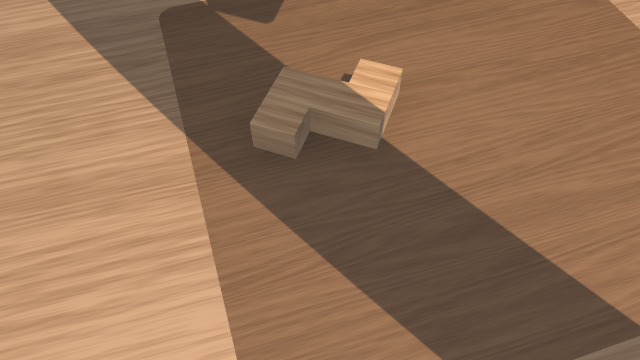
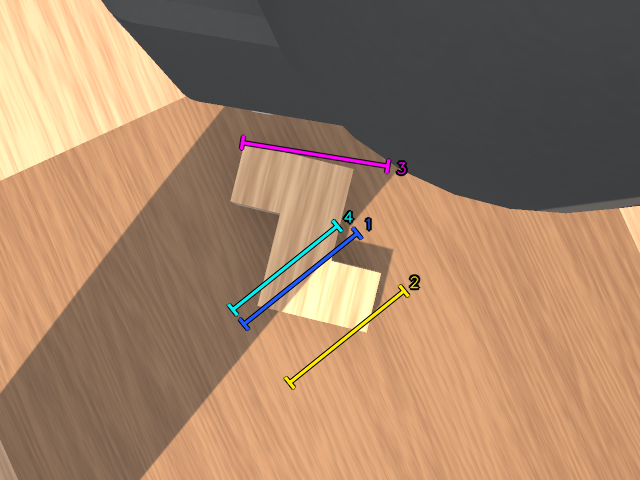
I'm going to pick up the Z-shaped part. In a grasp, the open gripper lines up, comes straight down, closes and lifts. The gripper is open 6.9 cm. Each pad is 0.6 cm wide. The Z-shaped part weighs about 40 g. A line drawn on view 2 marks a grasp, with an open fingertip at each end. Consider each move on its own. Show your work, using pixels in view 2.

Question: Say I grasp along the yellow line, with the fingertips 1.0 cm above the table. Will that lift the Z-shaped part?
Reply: Open fingertips: (289, 382) and (403, 290)
Way in: clear.
The fingers overlap it by 1.1 cm from their tips.
They only catch its edge, so the first finger pushes it aside.
Answer: No.

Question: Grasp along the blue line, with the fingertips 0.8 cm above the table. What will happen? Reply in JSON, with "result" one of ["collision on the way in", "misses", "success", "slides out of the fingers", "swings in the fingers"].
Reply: Open fingertips: (243, 324) and (357, 233)
Way in: clear.
The fingers overlap it by 1.3 cm from their tips.
Width at the pads: 4.4 cm
Once gripped, the pads press on it about 30° from head-on.
Weight: about 40 g
Center of mass: (306, 237), 1.9 cm horizontally from the middle of where it's gripped
The pads can hold that.
Answer: {"result": "success"}
